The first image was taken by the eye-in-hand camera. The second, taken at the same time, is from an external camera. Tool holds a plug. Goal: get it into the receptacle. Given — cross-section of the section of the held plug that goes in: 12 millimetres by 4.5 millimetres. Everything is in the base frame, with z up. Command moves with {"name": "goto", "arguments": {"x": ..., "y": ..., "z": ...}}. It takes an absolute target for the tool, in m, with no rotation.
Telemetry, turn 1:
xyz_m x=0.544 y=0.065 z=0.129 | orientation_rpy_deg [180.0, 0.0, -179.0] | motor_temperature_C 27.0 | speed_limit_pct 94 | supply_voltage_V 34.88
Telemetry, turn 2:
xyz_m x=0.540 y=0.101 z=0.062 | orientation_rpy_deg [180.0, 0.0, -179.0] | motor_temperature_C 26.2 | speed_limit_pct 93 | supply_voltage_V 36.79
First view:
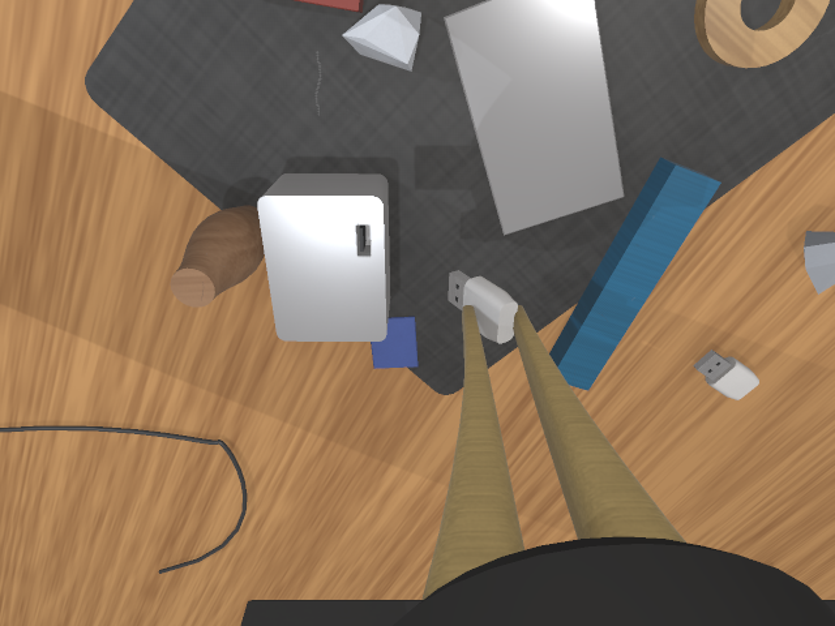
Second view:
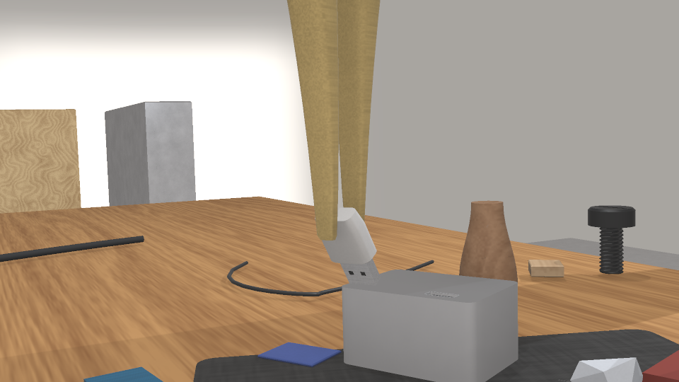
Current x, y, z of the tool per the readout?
x=0.540 y=0.101 z=0.062

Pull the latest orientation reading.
[180.0, 0.0, -179.0]
